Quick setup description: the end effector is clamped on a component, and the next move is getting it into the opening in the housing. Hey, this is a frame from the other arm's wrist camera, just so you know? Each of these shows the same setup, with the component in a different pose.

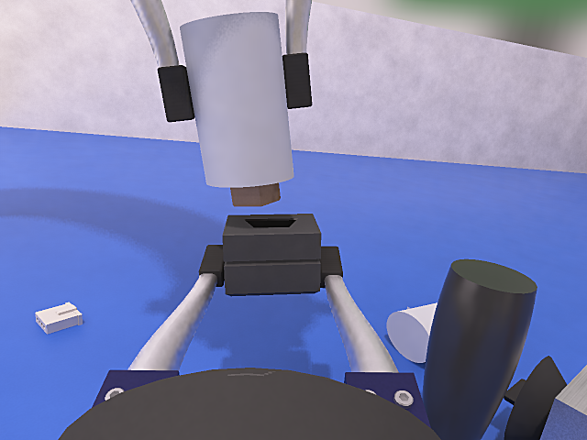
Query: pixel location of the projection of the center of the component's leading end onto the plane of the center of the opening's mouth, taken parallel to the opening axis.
(253, 223)

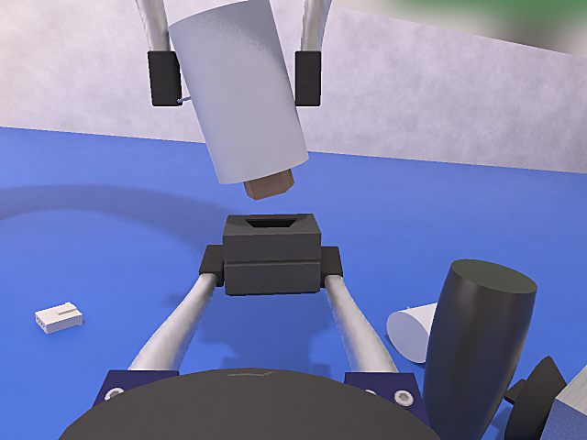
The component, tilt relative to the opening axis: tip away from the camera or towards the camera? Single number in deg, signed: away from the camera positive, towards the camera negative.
0.7
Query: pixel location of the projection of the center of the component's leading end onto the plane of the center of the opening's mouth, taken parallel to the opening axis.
(271, 222)

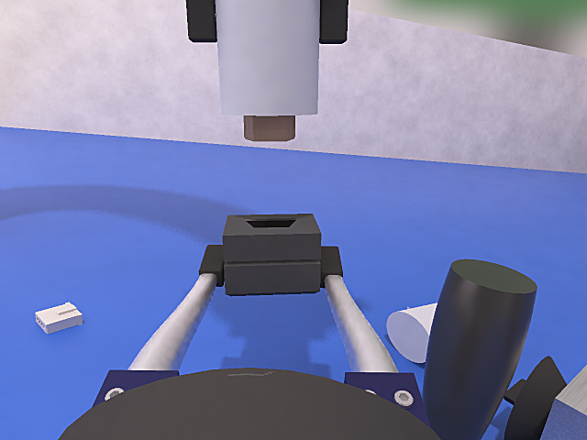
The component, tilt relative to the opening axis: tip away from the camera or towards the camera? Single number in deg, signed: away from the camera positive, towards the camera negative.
0.0
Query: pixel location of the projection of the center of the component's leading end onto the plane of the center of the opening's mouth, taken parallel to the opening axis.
(271, 222)

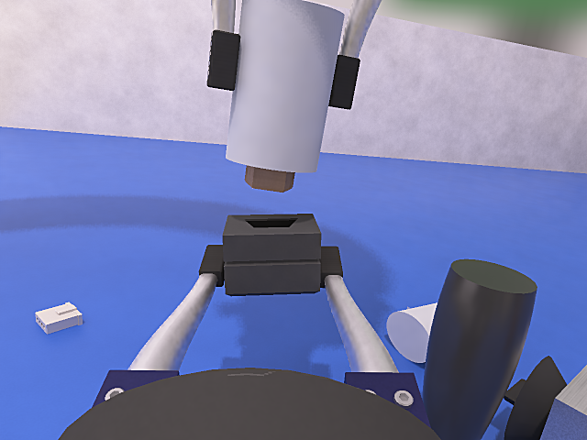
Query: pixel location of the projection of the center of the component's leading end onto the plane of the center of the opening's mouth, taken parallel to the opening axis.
(268, 221)

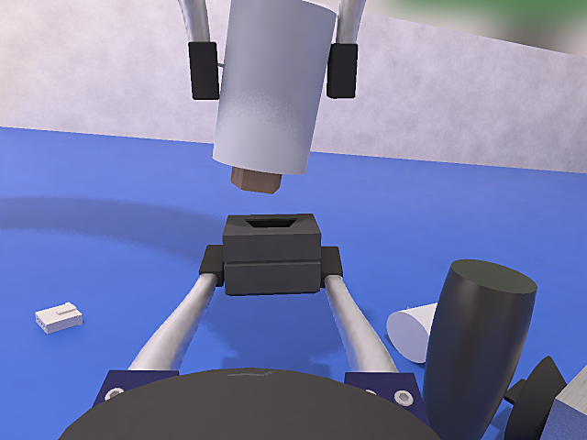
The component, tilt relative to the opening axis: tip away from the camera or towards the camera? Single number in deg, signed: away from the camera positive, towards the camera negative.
1.1
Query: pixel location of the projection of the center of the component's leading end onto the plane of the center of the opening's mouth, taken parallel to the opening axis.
(257, 224)

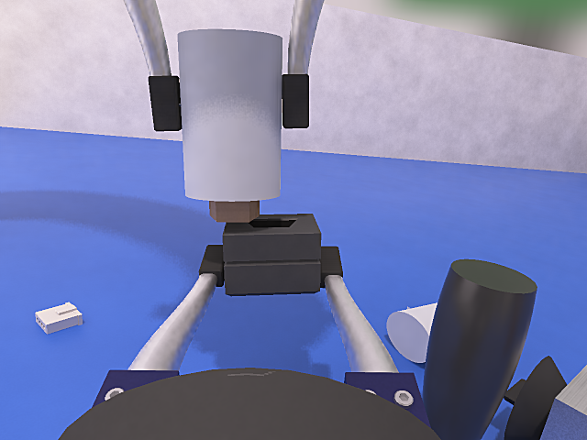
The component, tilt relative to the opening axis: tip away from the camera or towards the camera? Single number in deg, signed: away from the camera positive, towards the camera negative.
-3.0
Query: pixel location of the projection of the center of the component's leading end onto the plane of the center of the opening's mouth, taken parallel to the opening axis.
(234, 226)

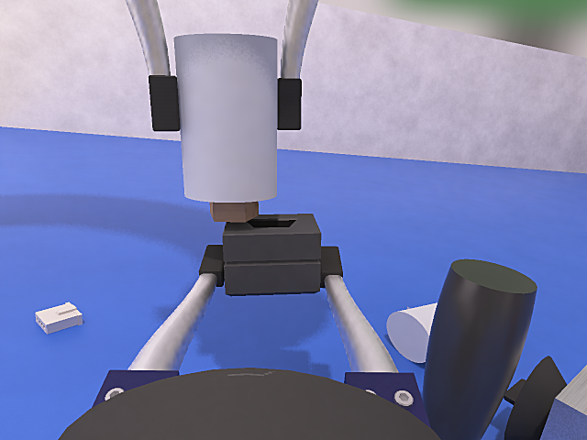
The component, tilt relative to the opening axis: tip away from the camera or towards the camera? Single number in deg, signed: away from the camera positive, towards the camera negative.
-0.9
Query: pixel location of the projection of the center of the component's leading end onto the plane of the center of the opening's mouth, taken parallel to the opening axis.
(232, 224)
